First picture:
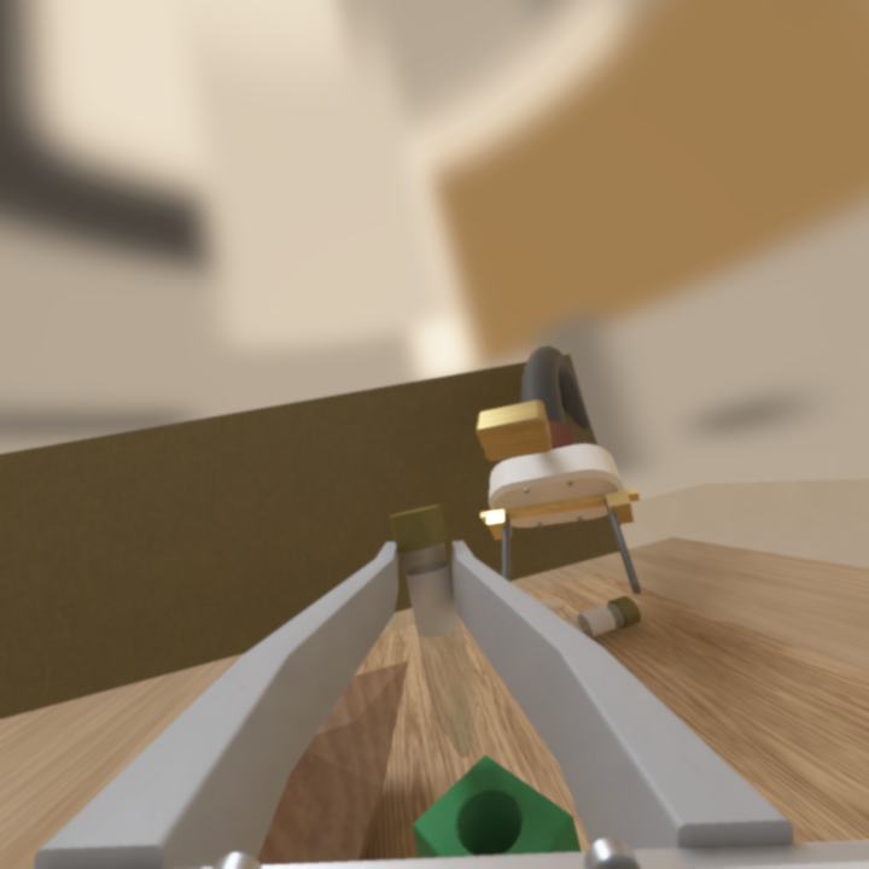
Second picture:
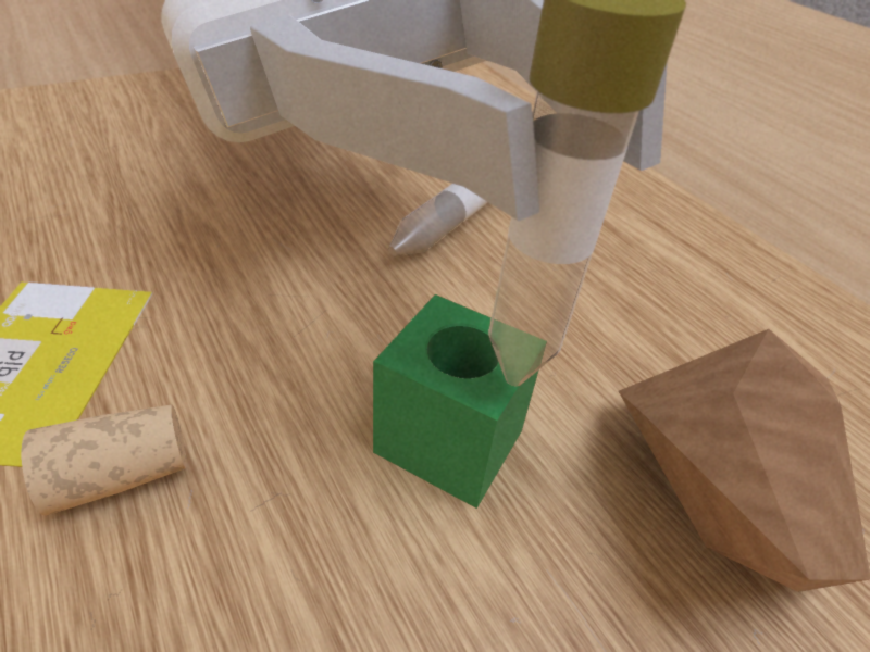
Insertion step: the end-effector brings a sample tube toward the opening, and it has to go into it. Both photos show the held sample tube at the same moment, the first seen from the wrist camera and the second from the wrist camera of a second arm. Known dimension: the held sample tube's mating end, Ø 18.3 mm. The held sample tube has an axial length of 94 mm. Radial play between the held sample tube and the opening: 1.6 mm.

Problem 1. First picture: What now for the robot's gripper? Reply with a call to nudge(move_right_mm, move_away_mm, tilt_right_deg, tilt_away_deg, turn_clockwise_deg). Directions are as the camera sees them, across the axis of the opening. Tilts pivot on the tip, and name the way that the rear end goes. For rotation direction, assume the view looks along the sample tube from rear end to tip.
nudge(3.5, -20.2, 0, -1, 0)
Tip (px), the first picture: [465, 753]
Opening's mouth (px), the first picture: [488, 818]
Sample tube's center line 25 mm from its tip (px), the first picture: [450, 683]
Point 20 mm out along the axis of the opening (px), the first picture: [474, 751]
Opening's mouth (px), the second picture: [463, 349]
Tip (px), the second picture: [514, 379]
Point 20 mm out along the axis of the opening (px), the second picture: [471, 297]
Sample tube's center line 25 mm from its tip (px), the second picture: [532, 310]
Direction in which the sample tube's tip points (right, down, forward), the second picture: [-0.08, 0.72, 0.69]
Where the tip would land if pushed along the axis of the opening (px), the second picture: [510, 394]
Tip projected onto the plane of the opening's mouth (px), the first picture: [468, 770]
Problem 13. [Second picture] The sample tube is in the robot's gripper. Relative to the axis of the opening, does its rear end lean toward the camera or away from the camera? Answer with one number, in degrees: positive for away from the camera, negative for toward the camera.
-0.8
